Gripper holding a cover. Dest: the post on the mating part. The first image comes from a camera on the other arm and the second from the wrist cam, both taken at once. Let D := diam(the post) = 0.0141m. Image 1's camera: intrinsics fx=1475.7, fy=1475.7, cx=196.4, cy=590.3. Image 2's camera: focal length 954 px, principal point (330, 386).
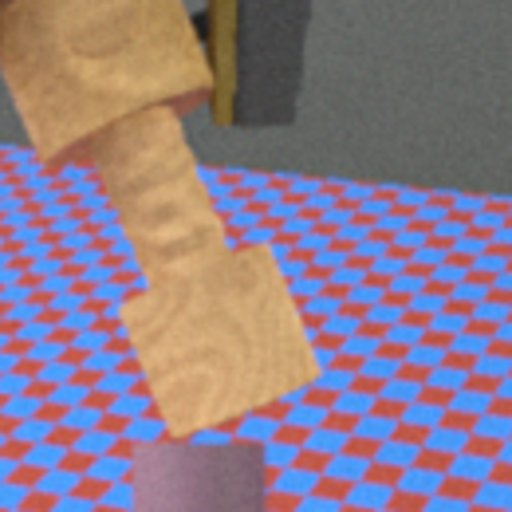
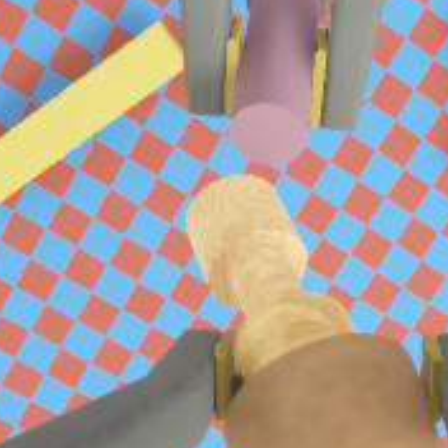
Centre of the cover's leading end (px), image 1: (247, 408)
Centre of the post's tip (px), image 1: (199, 445)
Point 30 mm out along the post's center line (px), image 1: (199, 154)
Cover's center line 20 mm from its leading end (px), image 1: (178, 244)
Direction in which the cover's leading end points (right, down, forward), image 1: [0.39, 0.91, 0.15]
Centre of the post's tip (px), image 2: (267, 135)
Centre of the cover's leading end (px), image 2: (232, 214)
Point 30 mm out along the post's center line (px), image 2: (250, 259)
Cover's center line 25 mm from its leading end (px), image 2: (274, 304)
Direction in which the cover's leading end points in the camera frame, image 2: [-0.35, -0.73, 0.59]
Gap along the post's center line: 4.9 mm
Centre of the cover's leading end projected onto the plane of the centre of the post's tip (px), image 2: (235, 196)
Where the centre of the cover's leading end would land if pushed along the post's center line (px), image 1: (247, 450)
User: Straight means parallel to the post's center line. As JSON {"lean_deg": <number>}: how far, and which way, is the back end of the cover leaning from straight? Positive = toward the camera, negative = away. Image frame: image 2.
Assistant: {"lean_deg": 8}
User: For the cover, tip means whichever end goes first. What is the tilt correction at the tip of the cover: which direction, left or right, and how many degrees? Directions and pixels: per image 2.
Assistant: Right, 23°
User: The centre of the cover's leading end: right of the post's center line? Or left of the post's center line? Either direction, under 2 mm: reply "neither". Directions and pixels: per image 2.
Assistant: Left
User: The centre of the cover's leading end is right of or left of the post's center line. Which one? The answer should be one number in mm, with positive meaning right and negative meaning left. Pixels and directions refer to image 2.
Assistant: -4.3
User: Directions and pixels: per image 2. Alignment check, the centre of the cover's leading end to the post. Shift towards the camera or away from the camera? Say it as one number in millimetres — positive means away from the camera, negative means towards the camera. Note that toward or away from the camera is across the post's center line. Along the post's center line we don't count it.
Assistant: -16.3
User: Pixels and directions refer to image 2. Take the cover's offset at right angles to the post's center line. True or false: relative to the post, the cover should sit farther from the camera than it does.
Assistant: False
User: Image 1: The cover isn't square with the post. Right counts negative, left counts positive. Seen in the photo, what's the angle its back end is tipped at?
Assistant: 23°
